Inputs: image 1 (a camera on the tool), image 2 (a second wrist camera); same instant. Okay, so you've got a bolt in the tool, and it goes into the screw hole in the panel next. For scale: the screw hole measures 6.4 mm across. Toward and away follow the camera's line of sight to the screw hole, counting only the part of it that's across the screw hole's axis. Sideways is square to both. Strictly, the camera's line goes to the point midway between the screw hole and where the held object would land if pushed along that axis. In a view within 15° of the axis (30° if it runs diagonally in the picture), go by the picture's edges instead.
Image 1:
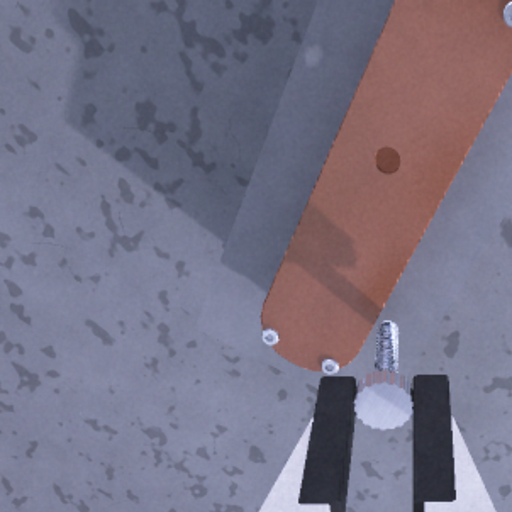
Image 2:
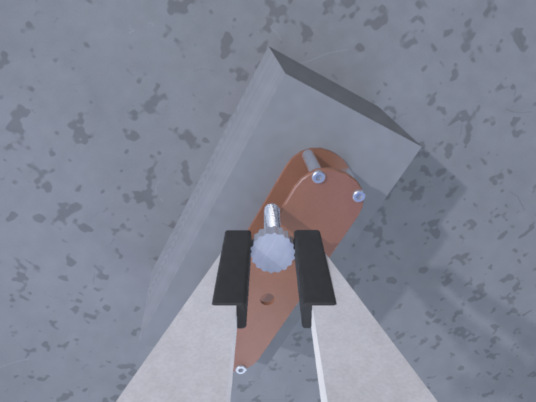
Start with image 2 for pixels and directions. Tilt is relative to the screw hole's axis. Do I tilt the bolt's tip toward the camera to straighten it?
Yes.

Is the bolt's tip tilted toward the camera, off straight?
No.

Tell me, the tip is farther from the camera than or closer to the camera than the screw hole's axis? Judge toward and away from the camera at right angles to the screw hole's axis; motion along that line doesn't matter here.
Closer

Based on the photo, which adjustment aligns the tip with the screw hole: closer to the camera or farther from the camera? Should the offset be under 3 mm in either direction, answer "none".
Farther

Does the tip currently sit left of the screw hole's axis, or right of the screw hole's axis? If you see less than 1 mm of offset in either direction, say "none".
Right

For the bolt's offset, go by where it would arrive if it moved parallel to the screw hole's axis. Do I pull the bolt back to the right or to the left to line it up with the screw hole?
left

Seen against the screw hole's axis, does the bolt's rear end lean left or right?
Left

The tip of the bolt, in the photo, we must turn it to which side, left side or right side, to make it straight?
left
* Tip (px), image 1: [388, 329]
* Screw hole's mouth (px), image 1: [387, 160]
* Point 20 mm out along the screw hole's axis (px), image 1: [374, 181]
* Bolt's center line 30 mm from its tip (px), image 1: [384, 394]
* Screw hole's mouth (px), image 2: [267, 299]
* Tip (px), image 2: [271, 210]
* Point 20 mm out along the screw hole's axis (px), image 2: [272, 332]
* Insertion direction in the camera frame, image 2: [-0.11, -0.47, 0.88]
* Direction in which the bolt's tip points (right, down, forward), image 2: [0.00, -0.38, 0.93]
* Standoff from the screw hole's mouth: 0.14 cm
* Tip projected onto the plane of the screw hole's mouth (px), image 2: [271, 208]
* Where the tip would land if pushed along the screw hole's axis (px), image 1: [388, 327]
